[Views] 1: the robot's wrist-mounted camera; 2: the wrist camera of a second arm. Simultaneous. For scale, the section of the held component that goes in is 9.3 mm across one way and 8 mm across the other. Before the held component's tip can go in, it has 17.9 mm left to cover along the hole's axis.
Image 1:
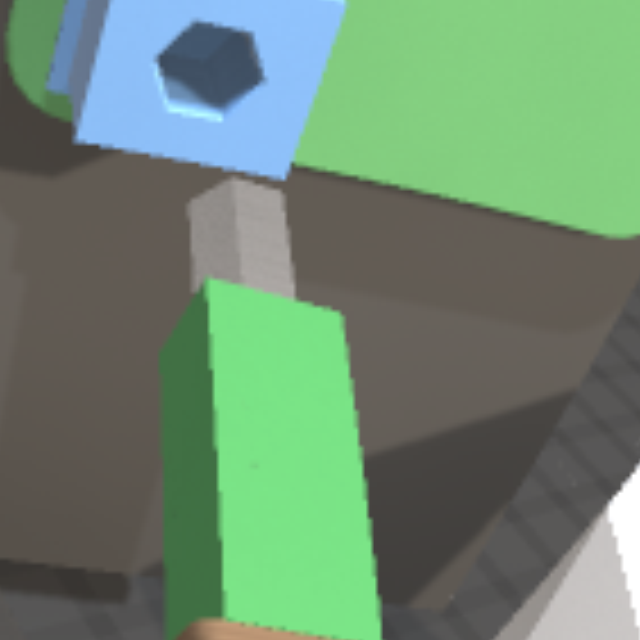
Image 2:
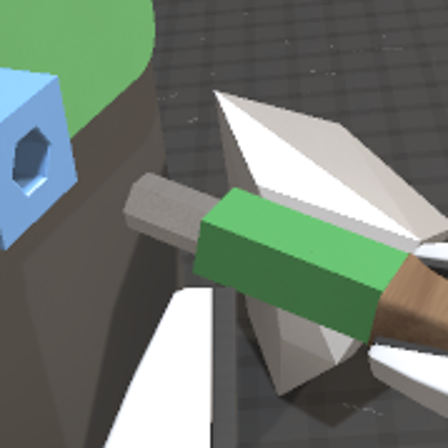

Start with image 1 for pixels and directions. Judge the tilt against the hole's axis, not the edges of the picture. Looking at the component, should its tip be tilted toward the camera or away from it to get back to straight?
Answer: away
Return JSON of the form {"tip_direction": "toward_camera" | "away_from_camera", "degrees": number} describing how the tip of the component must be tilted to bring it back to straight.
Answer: {"tip_direction": "away_from_camera", "degrees": 11}
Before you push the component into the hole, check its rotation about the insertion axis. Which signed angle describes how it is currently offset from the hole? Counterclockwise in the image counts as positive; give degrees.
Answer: -6°
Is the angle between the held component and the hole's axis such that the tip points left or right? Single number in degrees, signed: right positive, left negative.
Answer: 7
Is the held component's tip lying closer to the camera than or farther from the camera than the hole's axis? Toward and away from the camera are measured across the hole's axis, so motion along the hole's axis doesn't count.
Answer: farther
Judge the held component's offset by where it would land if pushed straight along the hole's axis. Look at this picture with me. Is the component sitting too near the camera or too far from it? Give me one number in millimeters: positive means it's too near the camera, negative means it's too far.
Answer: -5.0 mm
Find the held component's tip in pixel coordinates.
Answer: (237, 213)
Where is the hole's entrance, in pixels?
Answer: (209, 71)
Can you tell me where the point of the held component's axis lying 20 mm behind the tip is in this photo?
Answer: (254, 395)
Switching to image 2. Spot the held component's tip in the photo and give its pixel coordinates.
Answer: (137, 199)
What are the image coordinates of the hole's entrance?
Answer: (31, 161)
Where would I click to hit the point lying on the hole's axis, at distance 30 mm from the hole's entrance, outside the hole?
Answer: (196, 188)
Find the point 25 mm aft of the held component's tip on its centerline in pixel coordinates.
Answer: (280, 255)
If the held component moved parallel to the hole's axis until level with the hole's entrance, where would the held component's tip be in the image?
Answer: (42, 182)
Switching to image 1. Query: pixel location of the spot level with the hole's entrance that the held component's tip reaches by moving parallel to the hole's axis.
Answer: (210, 118)
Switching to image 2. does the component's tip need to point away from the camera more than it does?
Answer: yes
